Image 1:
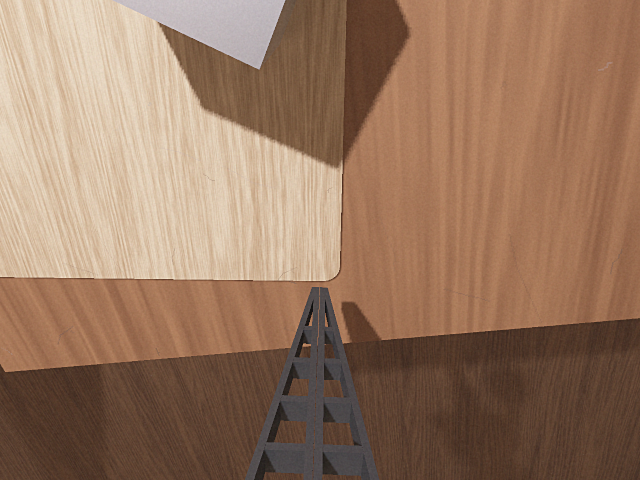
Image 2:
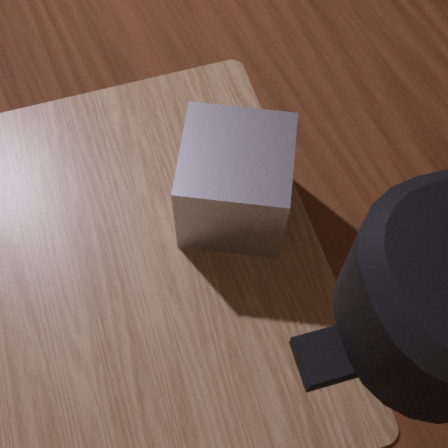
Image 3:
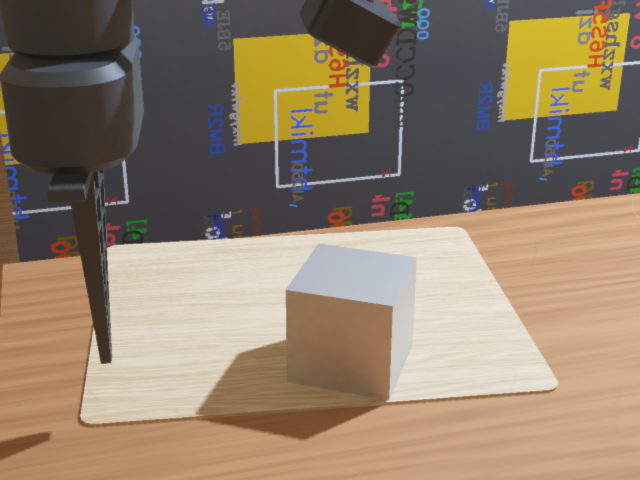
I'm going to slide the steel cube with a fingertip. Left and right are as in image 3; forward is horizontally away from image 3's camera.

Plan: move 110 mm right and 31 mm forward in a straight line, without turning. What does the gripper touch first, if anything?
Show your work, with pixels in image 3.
Path of the gripper's tip: [106, 360] to [321, 329]
Height above the table: 32 mm to 32 mm
After 91 mm, a finger hits the steel cube at [285, 289].
Answer: The steel cube
